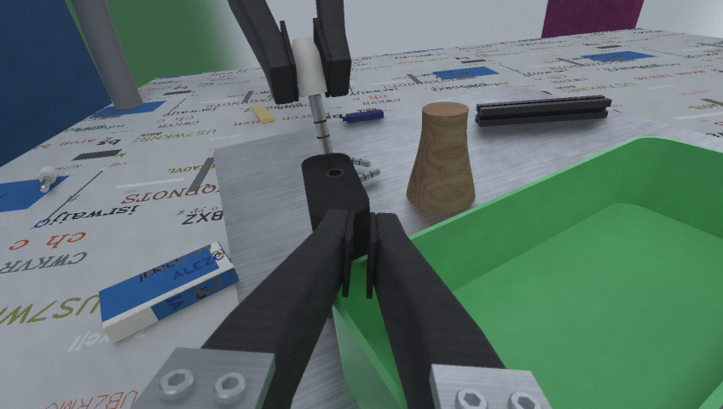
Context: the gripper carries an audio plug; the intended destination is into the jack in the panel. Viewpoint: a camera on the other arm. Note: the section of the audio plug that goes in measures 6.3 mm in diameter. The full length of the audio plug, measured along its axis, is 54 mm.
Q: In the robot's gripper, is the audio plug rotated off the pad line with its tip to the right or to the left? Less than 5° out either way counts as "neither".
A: neither
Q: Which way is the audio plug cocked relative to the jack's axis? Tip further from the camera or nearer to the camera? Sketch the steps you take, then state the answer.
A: If it were straight, the audio plug would be seen about 66° from end-on
It's seen about 76° from end-on
Its tail end leans 76 - 66 = 10° further from the camera, so its tip points nearer to the camera
Answer: Nearer
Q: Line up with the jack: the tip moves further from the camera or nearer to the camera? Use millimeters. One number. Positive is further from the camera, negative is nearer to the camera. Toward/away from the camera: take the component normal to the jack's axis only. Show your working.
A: Tip at [327, 154], jack at [335, 172]
Gap along the axis ≈ 10.8 mm
Pushed straight in, it lands at [329, 173]
Its miss has a component of 0.4 px further from the camera
Scale that way ≈ 0.86 px/mm
Offset = 0.4 / 0.86 = 0.5 mm
Answer: -0.5
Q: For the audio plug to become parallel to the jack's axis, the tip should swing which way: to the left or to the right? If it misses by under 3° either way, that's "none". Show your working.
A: Tip at [327, 154]
50 mm back along its center line: [304, 48]
If it were straight, that would be at [312, 48]
The difference has a component of 8.7 px to the left
At about 2.26 px/mm, that's 8.7 / 2.26 = 3.8 mm
Its tail end leans asin(3.8 / 50) = 4° that way, so its tip points to the right
Answer: Left
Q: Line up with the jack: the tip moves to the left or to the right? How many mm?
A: Right, 2.7 mm
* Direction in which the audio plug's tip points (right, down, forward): [0.17, 0.91, 0.39]
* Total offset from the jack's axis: 2.7 mm
